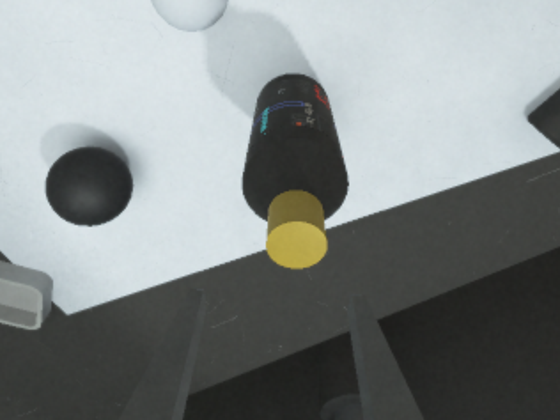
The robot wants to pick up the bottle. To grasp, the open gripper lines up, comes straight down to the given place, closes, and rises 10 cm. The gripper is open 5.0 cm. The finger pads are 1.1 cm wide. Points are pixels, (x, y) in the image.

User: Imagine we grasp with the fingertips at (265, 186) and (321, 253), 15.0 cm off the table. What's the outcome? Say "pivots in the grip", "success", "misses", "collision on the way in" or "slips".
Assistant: success
